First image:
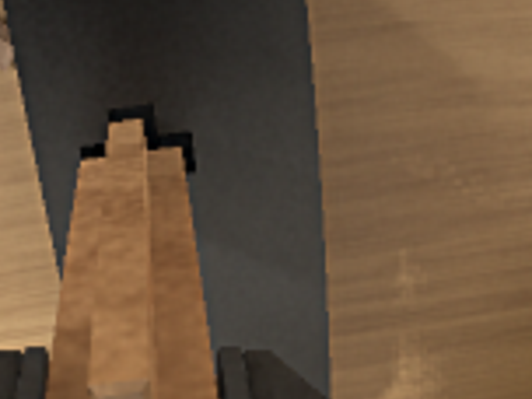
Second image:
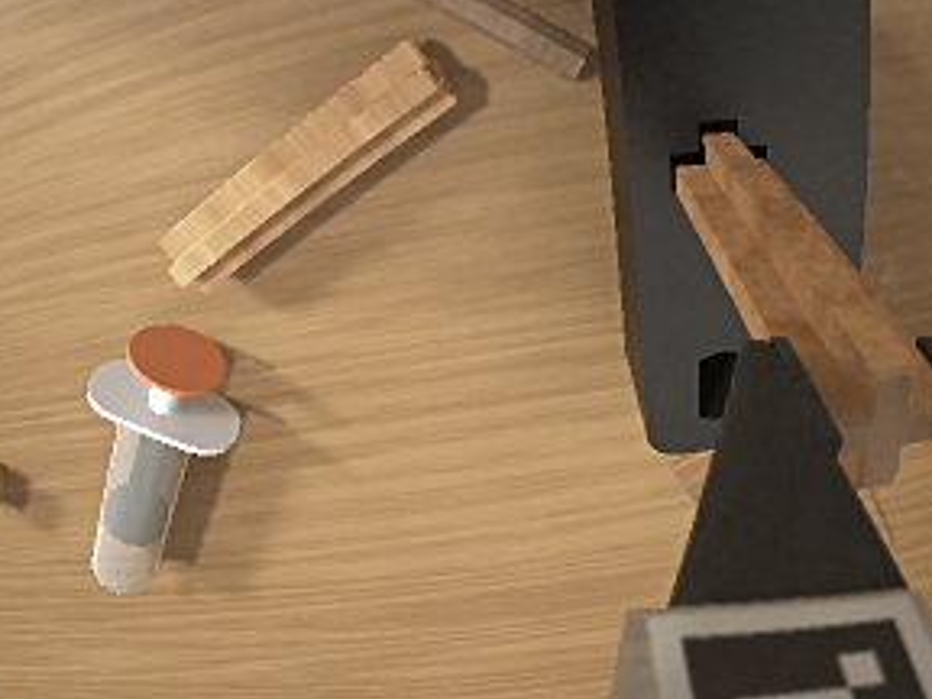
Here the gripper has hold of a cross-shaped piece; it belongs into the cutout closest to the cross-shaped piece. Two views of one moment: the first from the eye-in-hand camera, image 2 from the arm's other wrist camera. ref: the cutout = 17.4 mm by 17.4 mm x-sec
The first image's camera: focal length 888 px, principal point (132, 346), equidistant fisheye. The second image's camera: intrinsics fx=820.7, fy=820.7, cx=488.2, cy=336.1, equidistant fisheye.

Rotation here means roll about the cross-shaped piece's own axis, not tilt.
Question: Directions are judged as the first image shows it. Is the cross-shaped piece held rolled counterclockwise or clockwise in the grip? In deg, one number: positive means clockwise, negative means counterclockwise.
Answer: -9

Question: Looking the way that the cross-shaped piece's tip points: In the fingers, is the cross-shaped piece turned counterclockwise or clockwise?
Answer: Counterclockwise

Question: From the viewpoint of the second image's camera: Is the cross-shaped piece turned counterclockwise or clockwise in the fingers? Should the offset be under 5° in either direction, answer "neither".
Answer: Counterclockwise
